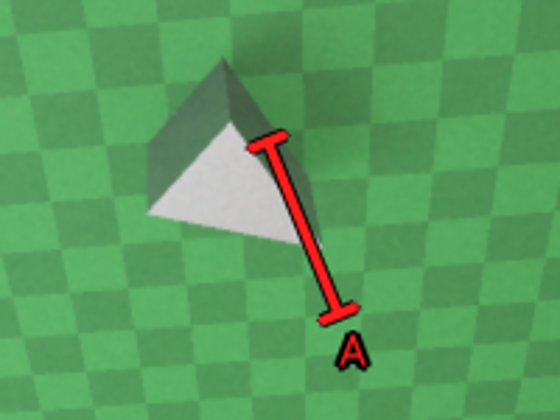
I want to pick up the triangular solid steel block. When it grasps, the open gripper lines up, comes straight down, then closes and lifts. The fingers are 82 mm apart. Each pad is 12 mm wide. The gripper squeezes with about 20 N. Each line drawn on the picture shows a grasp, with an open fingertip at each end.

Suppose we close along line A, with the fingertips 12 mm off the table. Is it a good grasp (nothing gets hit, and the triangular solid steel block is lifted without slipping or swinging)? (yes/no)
no
